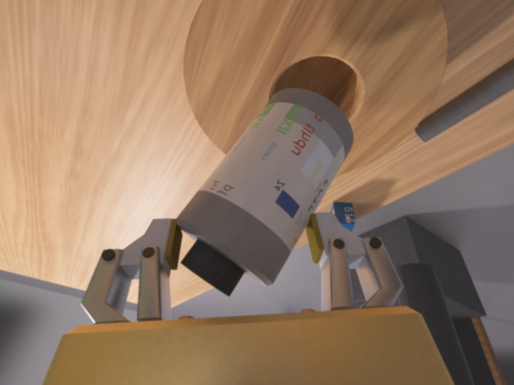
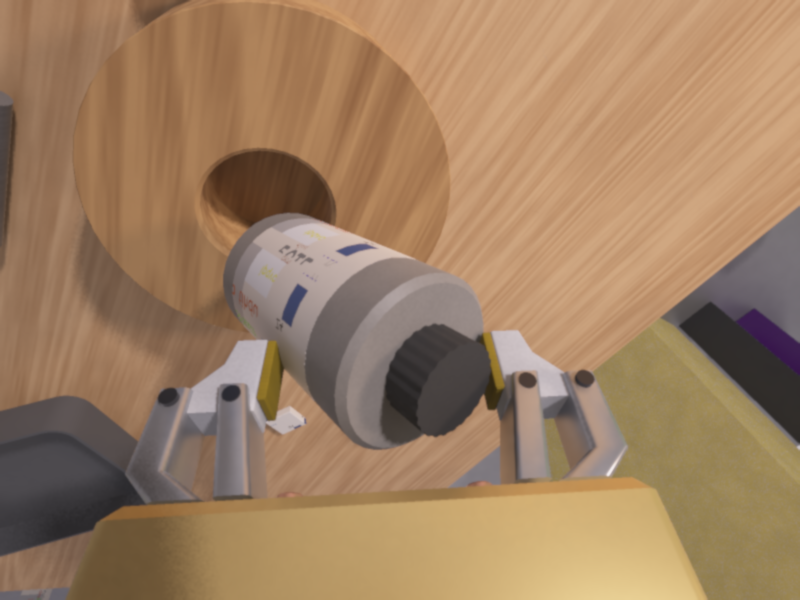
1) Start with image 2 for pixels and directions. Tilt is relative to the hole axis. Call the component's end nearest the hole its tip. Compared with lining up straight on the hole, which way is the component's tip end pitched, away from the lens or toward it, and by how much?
Away from the lens, 19.5°
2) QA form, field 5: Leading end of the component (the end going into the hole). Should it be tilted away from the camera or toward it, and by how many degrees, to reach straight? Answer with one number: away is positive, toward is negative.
-19.5°
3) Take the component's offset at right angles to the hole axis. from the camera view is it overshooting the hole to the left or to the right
to the right
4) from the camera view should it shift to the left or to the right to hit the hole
to the left
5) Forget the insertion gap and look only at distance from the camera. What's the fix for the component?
Move it toward the camera.
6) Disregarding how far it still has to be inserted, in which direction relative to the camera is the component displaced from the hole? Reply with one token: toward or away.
away
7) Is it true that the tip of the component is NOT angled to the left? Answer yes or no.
no
